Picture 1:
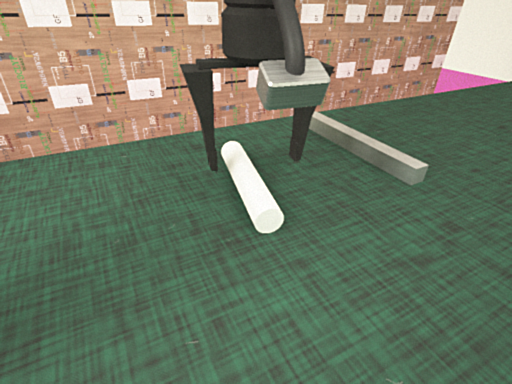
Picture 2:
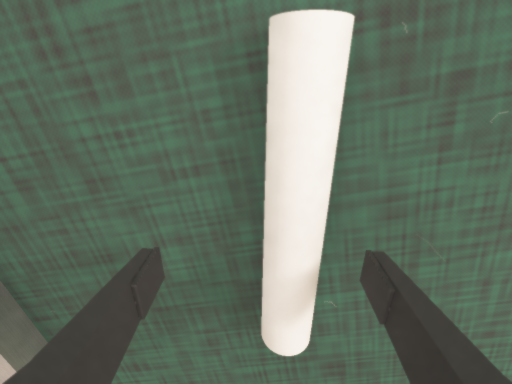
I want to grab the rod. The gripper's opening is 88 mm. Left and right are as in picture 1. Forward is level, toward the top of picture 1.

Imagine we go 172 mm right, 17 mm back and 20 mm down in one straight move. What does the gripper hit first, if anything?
The rod
